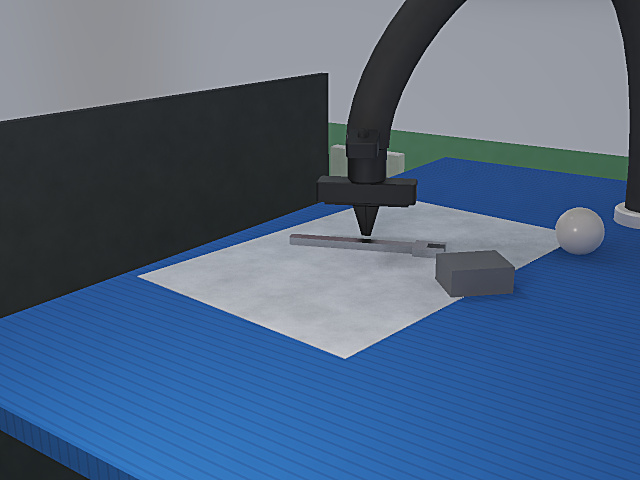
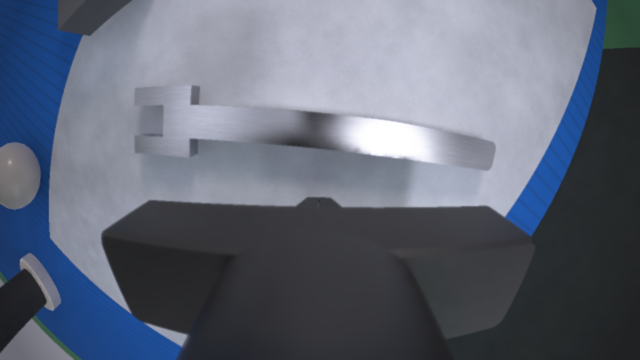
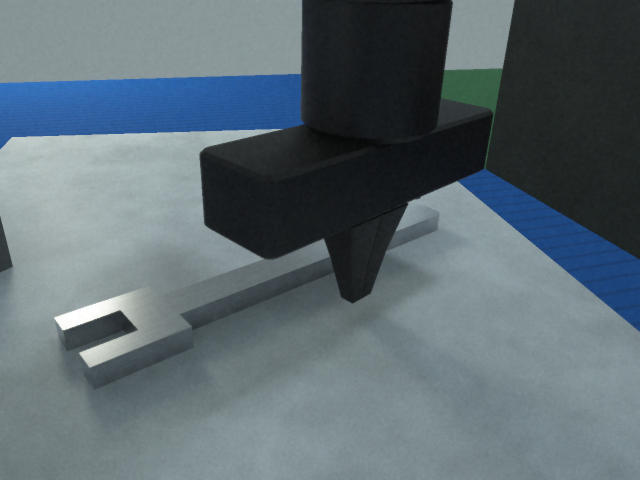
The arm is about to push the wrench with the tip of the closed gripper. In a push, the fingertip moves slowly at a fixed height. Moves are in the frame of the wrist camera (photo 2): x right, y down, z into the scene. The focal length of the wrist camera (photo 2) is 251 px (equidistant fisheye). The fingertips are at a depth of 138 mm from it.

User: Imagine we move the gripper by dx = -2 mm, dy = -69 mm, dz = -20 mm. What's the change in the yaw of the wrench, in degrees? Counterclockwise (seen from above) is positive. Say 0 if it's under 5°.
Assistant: 24

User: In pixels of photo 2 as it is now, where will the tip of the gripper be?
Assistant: (314, 67)

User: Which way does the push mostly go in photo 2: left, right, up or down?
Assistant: up

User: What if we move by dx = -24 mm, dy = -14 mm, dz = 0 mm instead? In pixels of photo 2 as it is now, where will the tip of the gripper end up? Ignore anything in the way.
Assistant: (275, 177)

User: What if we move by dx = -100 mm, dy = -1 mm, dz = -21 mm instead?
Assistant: (141, 201)

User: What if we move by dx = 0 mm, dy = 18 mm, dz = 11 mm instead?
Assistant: (319, 231)
